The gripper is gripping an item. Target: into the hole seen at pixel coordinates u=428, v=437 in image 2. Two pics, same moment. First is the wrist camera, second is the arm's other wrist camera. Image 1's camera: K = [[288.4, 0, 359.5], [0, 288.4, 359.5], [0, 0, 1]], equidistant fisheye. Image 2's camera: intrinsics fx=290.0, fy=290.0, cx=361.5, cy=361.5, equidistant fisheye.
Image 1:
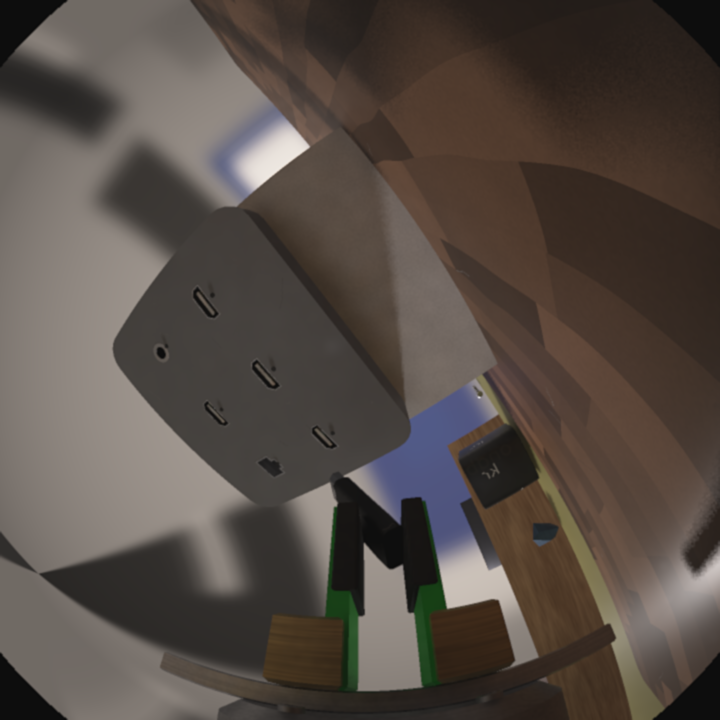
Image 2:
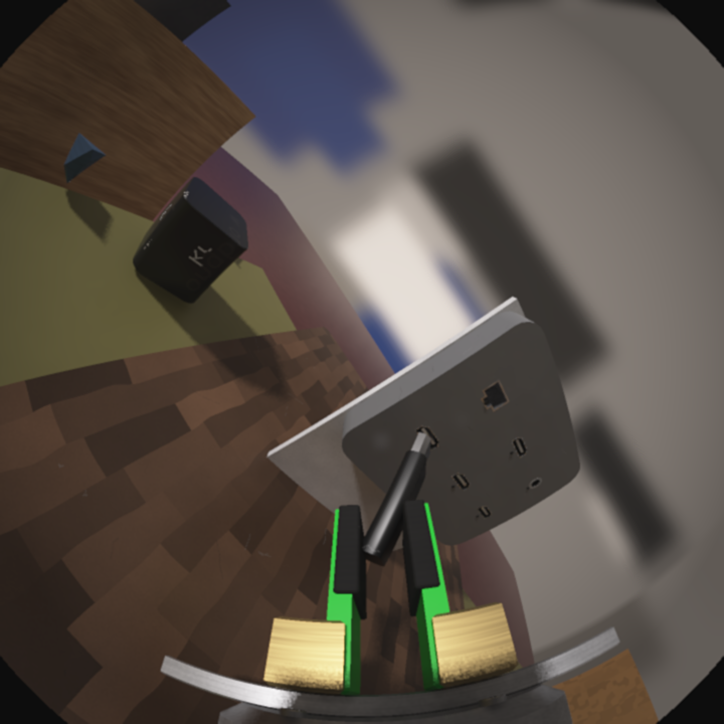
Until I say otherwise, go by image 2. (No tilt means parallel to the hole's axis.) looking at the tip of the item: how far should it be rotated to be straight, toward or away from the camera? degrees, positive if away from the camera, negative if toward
+9°
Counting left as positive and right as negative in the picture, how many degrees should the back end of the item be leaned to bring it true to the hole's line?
-31°
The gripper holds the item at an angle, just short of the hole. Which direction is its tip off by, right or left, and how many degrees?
Right, 31 degrees
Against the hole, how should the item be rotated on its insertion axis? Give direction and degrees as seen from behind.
Anticlockwise 31°
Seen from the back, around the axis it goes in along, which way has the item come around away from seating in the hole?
Clockwise
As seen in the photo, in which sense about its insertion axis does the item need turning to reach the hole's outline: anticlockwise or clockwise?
anticlockwise
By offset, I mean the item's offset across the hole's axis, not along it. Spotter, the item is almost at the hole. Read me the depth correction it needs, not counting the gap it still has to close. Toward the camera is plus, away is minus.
-13 mm
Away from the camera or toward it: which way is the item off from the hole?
toward
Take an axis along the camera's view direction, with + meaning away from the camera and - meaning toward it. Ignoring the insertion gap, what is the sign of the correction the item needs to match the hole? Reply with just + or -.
+
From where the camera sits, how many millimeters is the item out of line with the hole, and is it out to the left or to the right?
2 mm, to the left
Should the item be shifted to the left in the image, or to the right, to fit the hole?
It should be shifted to the right.
